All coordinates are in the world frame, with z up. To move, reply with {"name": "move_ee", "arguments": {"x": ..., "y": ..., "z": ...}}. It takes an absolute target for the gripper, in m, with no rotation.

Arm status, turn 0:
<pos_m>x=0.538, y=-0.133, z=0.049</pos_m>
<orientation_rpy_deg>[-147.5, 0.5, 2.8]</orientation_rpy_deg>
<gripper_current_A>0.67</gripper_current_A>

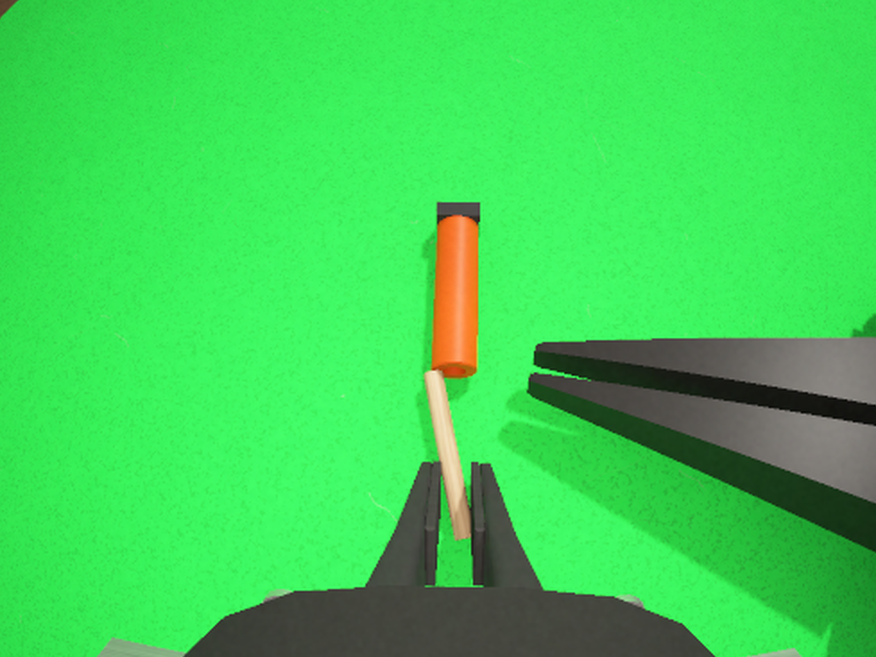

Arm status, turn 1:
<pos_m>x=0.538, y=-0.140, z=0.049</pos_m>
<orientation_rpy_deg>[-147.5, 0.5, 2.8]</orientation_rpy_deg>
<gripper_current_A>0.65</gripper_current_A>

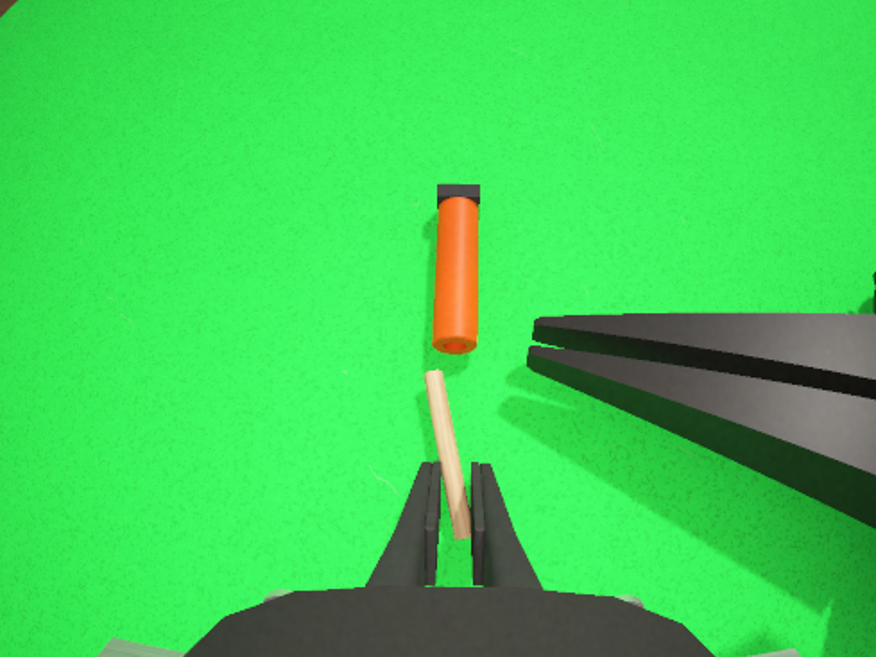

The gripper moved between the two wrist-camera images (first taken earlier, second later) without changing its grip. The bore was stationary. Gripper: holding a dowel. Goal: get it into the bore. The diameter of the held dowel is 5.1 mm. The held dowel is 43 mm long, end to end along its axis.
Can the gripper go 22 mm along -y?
{"name": "move_ee", "arguments": {"x": 0.538, "y": -0.162, "z": 0.049}}
